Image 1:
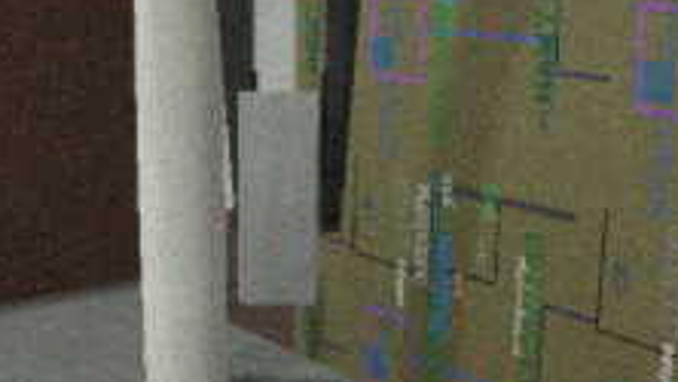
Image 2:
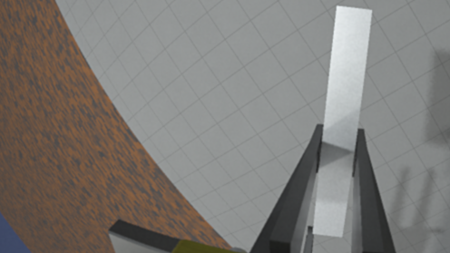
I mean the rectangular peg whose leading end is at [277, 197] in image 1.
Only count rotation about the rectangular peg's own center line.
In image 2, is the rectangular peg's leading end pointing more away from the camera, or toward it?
Away
